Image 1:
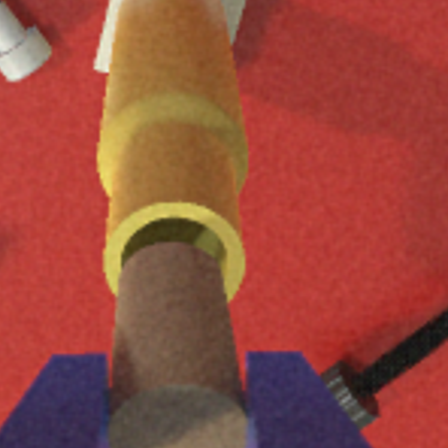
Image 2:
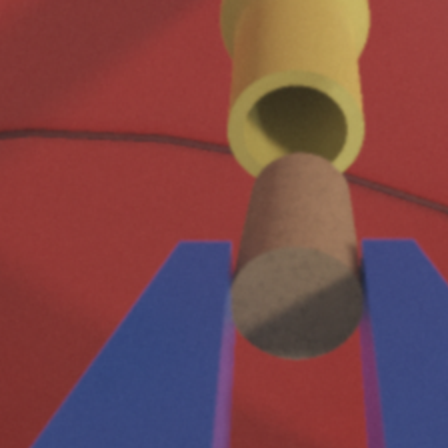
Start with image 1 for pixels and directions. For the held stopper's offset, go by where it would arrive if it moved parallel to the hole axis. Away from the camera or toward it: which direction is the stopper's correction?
Away from the camera.
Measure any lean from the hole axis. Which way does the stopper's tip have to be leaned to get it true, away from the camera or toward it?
Away
